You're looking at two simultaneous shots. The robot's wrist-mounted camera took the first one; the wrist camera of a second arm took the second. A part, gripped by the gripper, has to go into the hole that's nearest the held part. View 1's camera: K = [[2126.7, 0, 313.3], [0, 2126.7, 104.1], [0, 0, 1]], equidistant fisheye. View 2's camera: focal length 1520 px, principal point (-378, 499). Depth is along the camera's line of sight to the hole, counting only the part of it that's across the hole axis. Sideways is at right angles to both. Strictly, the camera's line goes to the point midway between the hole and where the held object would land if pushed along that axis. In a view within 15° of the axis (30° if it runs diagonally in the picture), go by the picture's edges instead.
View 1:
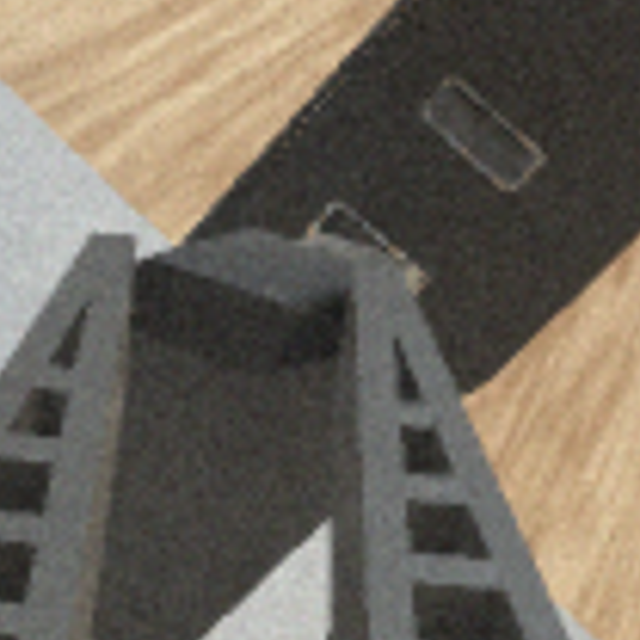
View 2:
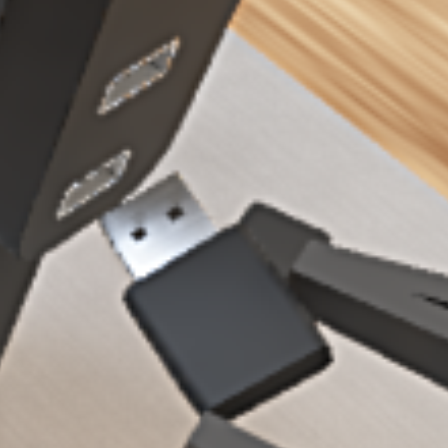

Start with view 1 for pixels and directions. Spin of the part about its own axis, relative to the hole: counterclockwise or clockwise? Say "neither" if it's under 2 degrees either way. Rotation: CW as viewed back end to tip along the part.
Counterclockwise
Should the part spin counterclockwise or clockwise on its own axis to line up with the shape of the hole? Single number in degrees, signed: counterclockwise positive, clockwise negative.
-32
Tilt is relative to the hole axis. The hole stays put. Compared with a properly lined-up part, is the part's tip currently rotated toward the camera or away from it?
The tip is rotated 4° away from the camera.
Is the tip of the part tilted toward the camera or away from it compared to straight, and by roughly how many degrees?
Away from the camera, 4°
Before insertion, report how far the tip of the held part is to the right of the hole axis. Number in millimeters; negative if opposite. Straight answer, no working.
1
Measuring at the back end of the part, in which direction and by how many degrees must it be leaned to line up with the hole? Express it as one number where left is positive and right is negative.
-19°
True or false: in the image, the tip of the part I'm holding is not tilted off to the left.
True
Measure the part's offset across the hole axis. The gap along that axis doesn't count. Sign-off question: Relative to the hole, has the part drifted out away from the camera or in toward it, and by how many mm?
In toward the camera, 2 mm
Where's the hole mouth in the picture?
(366, 256)
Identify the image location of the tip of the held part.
(367, 267)
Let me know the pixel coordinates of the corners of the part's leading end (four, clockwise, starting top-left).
(322, 231), (421, 263), (412, 303), (314, 271)
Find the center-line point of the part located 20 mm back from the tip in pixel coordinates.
(273, 295)
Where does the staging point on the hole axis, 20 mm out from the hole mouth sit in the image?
(326, 328)
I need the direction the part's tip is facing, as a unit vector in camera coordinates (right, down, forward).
[0.48, -0.07, 0.88]
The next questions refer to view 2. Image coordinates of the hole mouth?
(93, 183)
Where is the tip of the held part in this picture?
(138, 201)
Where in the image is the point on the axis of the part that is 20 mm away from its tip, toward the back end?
(214, 311)
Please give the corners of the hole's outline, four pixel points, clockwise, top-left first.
(69, 190), (128, 152), (117, 177), (59, 215)
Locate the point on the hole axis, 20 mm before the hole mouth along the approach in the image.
(205, 270)
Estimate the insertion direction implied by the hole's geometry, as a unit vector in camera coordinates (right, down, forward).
[-0.63, -0.67, 0.40]
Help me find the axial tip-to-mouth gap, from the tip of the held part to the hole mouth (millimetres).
7
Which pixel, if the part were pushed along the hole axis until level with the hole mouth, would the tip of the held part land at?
(99, 171)
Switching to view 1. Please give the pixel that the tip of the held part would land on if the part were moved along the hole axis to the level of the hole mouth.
(380, 243)
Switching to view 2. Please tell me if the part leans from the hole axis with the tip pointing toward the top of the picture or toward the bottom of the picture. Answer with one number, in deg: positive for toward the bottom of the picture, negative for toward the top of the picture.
-15
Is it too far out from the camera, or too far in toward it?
Too far in toward the camera, 2 mm.
